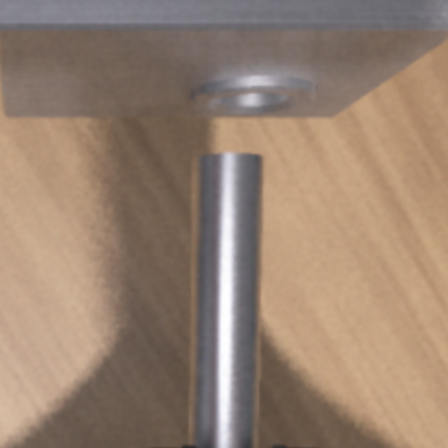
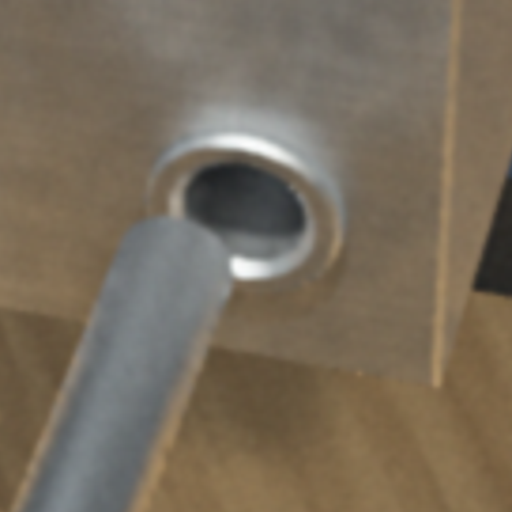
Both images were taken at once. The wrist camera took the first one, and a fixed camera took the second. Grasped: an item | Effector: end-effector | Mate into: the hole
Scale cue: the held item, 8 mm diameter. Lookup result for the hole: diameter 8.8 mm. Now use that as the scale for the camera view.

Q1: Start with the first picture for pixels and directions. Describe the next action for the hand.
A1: Shift the item 3 mm to the right and 2 mm further from the camera. Then guide it straight in.
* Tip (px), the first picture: (227,158)
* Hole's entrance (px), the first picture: (252,104)
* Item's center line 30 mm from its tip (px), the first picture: (223,422)
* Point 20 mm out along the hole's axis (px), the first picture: (249,281)
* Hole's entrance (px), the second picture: (241,219)
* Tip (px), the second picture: (176,262)
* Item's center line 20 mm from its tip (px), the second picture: (96,469)
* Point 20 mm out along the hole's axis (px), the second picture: (165,421)
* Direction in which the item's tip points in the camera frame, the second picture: [0.25, -0.63, 0.74]
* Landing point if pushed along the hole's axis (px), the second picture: (200,201)
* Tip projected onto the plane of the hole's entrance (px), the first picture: (228,102)
